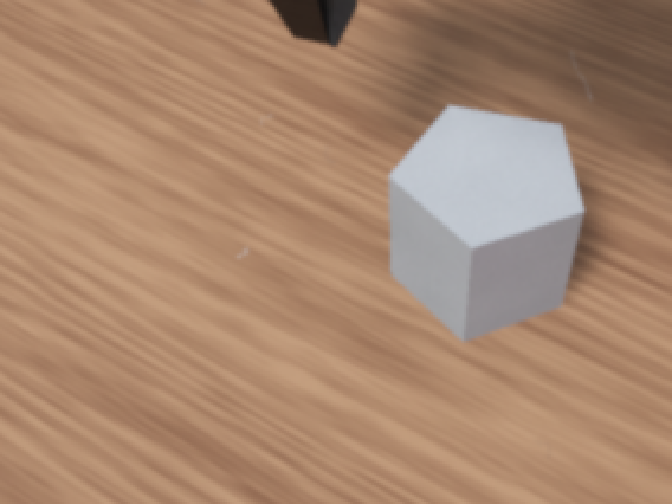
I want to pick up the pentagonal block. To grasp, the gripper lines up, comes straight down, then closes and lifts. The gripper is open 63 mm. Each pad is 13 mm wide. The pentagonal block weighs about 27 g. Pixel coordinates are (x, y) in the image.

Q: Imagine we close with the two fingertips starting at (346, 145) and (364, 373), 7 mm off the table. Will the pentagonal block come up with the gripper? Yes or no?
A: No
